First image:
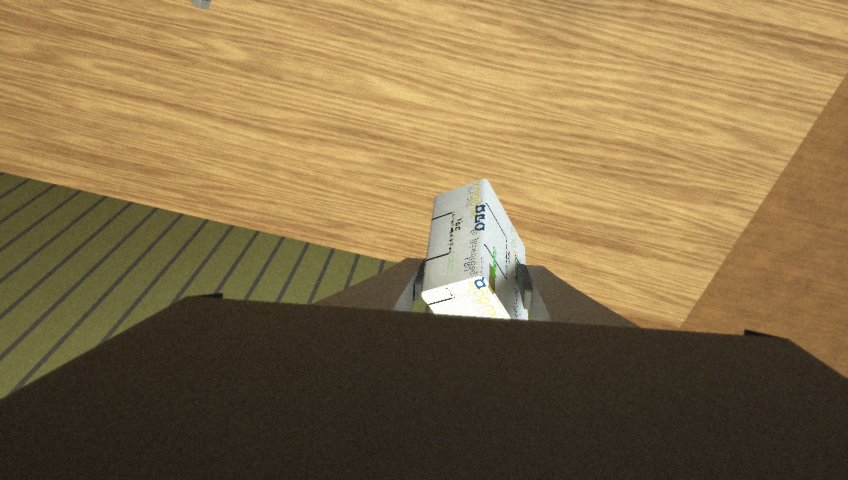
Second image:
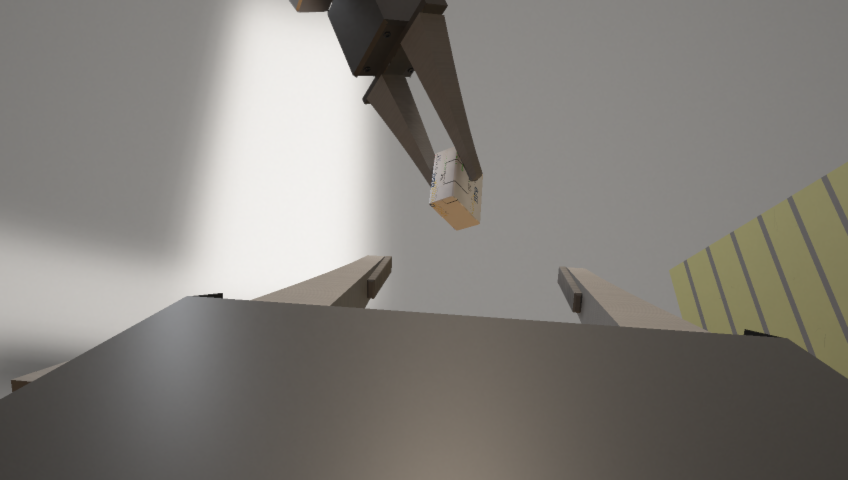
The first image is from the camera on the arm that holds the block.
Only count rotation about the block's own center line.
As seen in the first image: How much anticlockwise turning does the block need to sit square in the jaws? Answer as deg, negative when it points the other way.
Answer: -27.1
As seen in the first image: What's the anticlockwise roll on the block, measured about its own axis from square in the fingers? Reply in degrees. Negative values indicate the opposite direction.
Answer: 27.1
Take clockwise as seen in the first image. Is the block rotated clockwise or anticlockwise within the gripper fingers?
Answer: anticlockwise
